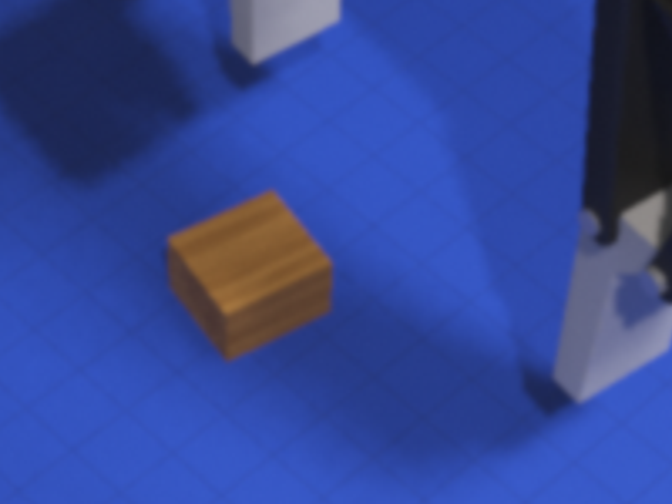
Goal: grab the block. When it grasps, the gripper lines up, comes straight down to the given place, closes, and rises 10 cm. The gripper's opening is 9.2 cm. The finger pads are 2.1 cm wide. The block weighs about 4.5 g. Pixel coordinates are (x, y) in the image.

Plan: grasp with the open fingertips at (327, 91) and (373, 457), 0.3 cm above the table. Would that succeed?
No.
